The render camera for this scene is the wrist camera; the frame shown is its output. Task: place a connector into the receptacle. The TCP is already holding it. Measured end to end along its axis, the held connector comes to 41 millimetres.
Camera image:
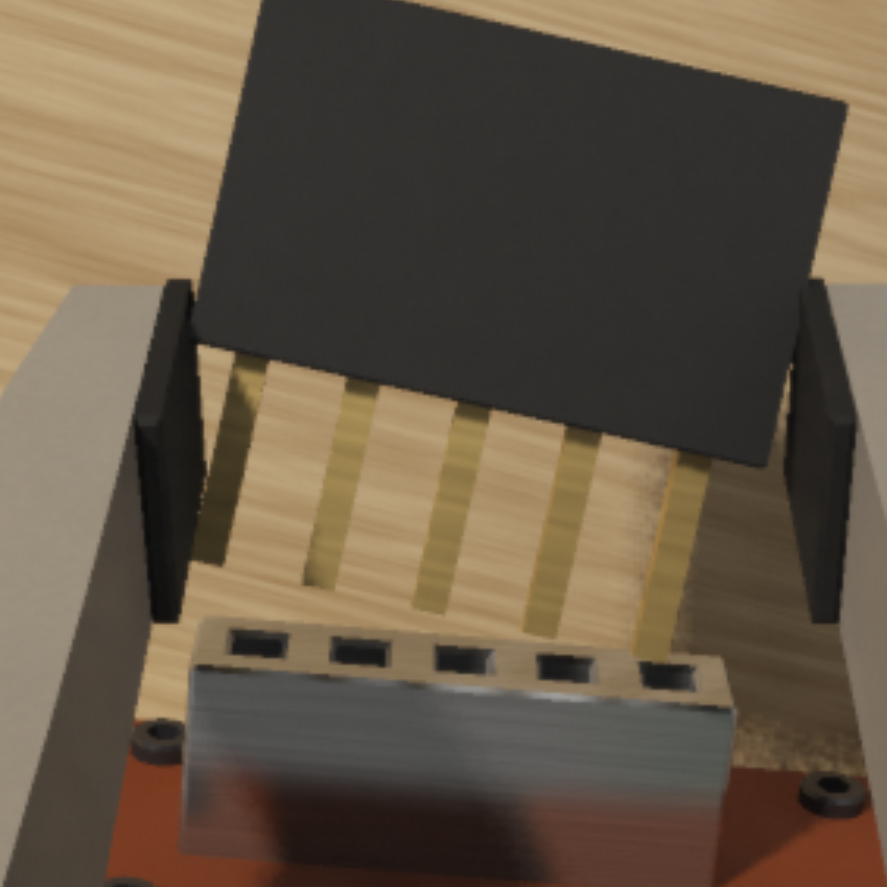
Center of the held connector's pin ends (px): [428, 609]
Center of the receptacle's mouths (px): [464, 660]
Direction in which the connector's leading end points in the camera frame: [-0.22, 0.98, 0.03]
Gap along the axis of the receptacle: 0.0095 m
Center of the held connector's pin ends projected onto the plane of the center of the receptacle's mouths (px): [416, 729]
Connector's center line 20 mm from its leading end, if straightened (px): [453, 342]
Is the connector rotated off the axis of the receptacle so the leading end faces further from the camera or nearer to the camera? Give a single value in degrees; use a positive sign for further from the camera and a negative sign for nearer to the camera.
-17
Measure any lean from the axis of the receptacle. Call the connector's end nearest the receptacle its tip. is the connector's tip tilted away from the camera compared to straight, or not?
no
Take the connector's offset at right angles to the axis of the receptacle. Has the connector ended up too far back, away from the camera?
No
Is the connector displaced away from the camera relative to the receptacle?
No
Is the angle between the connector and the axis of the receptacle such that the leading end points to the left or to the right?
Left
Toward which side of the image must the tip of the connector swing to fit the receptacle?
Right
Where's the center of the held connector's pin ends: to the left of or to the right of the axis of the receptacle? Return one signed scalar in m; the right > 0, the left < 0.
-0.0030
